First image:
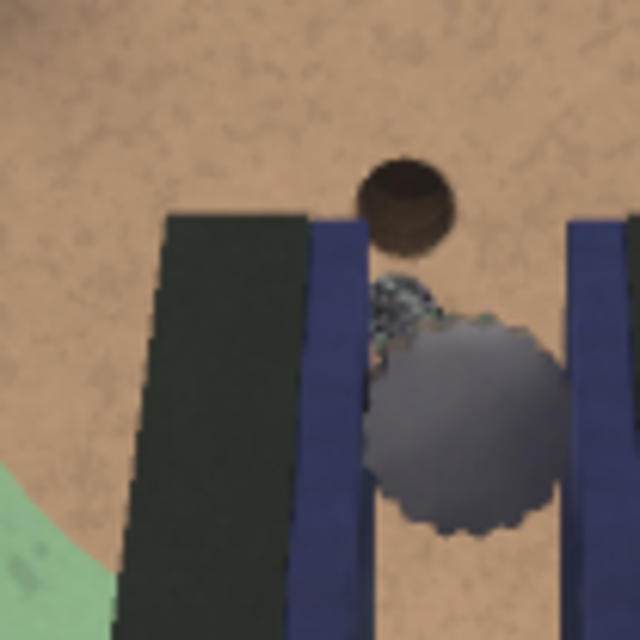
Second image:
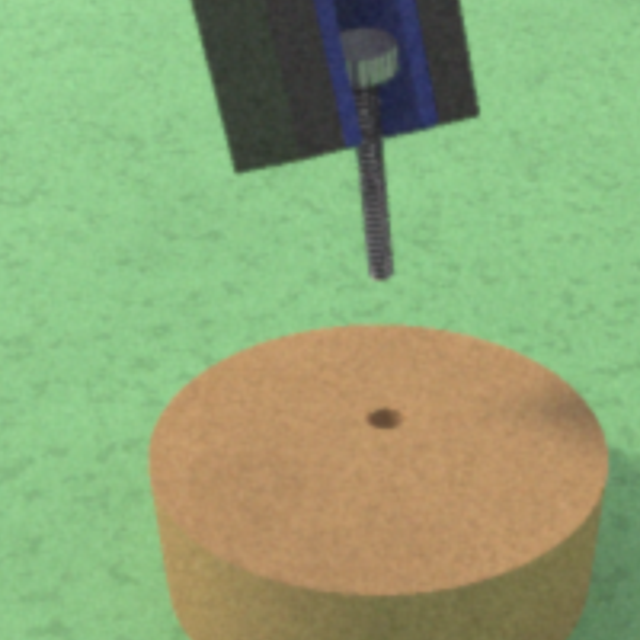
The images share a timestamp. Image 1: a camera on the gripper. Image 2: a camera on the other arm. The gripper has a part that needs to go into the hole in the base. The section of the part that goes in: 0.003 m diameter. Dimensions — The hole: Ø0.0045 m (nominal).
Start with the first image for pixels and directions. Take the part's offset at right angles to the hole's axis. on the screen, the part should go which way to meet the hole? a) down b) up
b
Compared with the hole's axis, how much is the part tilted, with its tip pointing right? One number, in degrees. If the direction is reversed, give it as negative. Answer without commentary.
-6.9
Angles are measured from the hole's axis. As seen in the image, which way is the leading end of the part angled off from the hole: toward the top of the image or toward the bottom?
bottom
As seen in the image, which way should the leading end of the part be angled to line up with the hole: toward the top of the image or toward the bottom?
top
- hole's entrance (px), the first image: (404, 208)
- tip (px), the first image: (395, 307)
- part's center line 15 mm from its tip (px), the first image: (437, 375)
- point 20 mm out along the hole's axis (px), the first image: (394, 292)
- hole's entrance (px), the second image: (386, 417)
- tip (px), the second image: (381, 274)
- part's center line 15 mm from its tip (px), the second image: (369, 145)
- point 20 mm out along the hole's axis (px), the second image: (386, 263)
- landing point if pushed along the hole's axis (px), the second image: (381, 414)
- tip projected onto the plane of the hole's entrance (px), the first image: (404, 229)
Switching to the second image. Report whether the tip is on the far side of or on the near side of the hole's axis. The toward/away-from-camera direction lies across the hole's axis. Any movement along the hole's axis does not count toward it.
far side
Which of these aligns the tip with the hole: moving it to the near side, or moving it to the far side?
near side
